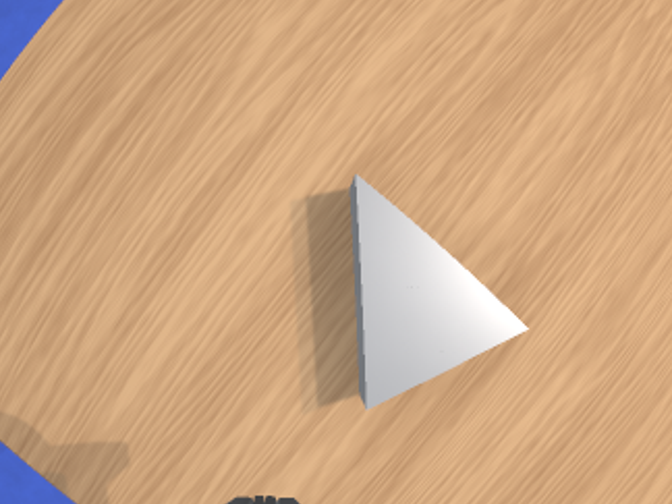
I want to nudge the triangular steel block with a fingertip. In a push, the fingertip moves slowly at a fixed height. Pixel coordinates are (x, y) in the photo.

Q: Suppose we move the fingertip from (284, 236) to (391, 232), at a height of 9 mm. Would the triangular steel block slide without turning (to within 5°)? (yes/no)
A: no
